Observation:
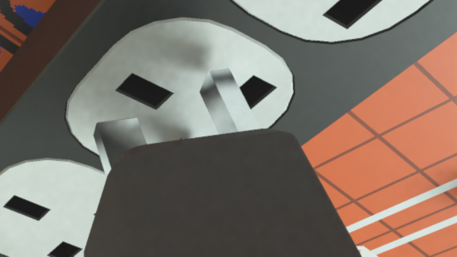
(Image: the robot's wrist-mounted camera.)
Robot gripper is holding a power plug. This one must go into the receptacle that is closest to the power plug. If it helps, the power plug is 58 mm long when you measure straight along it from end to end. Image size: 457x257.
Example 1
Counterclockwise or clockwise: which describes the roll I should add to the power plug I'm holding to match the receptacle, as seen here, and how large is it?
Clockwise, 24.5°.

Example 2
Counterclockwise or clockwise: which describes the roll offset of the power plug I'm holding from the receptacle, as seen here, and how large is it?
Counterclockwise, 24.5°.

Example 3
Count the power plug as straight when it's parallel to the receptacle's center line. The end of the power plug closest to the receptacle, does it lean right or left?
It leans left.

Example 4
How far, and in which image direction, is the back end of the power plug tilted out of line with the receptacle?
15.2° to the right

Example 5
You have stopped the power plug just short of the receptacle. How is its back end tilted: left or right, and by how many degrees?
Right, 15.2°

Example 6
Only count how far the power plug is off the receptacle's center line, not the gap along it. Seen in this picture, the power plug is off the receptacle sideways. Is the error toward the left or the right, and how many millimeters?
Toward the left, 5 mm

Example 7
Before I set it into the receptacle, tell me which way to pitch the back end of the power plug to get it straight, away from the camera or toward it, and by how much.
Toward the camera by 9.7°

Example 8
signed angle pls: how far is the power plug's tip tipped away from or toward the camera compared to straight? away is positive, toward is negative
-9.7°

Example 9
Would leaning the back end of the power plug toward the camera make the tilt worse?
No

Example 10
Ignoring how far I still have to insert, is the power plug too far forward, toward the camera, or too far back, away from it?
It's too far forward.
